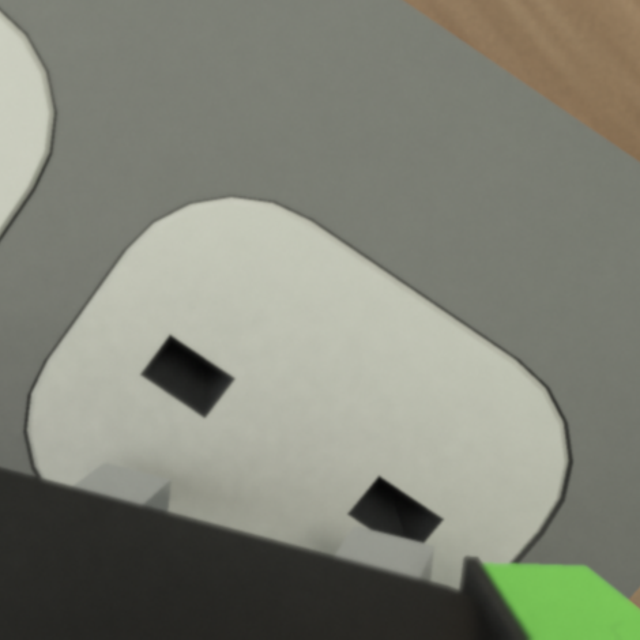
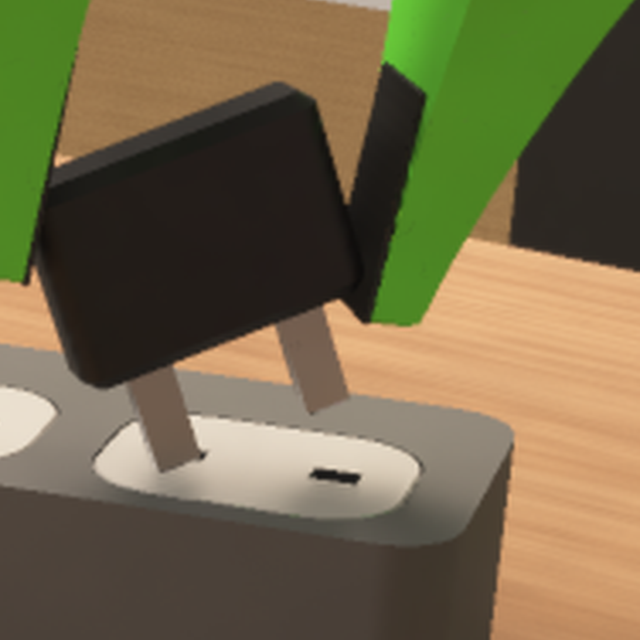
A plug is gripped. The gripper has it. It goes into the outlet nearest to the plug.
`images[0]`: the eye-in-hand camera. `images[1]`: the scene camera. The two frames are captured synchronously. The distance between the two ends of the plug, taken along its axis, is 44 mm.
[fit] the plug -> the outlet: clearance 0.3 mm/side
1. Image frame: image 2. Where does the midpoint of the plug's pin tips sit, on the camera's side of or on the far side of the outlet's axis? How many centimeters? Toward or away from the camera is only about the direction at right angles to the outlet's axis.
0.50 cm to the camera's side
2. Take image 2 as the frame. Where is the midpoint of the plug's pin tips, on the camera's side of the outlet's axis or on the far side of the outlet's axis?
Camera's side
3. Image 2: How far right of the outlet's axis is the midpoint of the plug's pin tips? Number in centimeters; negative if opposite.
-0.12
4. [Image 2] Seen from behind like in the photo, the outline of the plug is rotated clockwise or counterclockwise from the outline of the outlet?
counterclockwise
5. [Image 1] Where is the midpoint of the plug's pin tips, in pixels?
(258, 522)
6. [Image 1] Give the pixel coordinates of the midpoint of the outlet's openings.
(291, 446)
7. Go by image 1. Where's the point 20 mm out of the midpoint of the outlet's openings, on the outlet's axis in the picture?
(312, 567)
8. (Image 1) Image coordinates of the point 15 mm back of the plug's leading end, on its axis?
(197, 595)
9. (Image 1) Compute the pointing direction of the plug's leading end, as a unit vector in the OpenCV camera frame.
[0.44, -0.08, 0.89]
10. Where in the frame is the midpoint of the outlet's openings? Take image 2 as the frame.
(258, 464)
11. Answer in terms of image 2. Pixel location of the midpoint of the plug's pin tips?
(251, 434)
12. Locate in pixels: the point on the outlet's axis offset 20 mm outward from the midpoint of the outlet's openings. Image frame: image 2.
(270, 326)
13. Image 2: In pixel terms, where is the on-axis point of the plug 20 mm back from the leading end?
(210, 301)
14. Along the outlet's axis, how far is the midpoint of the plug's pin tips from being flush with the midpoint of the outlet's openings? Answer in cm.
0.60 cm
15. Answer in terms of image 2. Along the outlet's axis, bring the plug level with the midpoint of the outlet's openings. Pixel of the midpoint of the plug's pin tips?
(248, 475)
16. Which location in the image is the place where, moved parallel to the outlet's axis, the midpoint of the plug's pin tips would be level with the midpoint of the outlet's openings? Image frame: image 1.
(255, 489)
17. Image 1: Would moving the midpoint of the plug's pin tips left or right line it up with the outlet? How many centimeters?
0.36 cm right
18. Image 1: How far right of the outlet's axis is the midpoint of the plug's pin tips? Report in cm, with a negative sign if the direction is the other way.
-0.36
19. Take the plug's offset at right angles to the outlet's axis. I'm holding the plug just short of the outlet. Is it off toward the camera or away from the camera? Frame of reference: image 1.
It's off away from the camera.
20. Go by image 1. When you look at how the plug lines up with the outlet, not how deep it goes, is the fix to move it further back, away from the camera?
No
